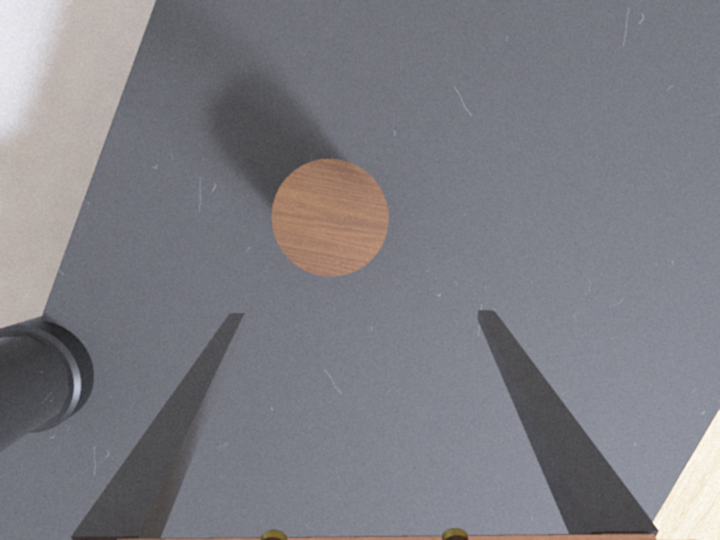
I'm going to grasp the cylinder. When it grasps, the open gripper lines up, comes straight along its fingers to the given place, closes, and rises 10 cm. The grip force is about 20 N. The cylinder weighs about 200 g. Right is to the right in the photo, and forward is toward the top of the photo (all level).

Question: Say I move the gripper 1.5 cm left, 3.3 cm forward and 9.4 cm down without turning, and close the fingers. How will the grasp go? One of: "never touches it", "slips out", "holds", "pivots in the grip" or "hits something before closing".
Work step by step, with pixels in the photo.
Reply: Open fingertips: (261, 229) and (412, 227)
Their height above the table: 7.6 cm
Way in: clear.
The fingers overlap it by 2.0 cm from their tips.
Width at the pads: 6.6 cm
Once gripped, the pads press on it about 10° from head-on.
Weight: about 200 g
Center of mass: (335, 218)
The pads can hold that.
Answer: holds
